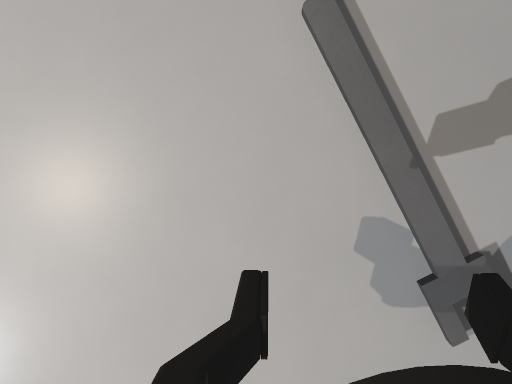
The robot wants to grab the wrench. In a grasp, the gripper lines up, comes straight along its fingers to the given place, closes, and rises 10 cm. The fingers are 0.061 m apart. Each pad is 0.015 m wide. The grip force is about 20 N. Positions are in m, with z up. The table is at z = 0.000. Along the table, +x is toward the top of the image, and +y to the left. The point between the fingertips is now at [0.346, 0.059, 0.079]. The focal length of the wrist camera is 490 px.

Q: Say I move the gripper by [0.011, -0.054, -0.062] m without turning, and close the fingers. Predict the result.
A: The fingers miss it, and close on air.

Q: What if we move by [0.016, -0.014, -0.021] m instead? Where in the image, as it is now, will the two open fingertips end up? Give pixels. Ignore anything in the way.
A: [308, 228] and [485, 230]

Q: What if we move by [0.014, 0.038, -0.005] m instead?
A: [149, 242] and [342, 244]

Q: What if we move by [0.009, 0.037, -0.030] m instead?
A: [168, 240] and [333, 242]

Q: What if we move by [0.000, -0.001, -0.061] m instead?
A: [270, 249] and [413, 250]

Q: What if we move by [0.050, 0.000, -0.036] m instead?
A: [269, 132] and [434, 132]

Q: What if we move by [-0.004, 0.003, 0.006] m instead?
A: [258, 308] and [465, 311]
